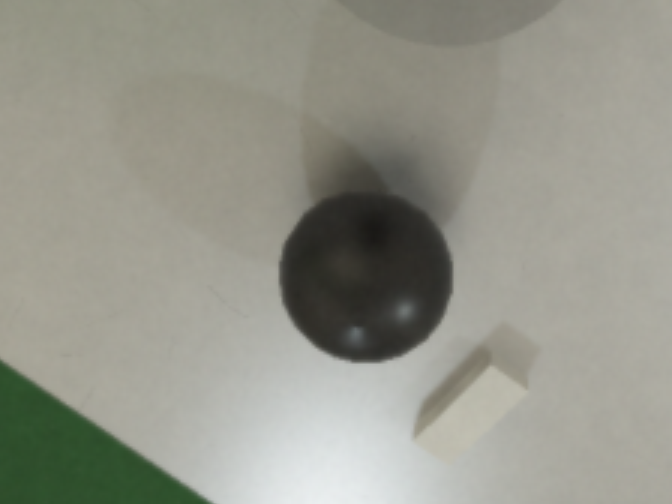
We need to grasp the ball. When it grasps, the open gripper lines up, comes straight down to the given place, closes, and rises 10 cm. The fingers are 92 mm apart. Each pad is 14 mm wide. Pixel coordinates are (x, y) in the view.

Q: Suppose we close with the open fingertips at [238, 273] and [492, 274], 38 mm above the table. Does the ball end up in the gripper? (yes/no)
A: yes
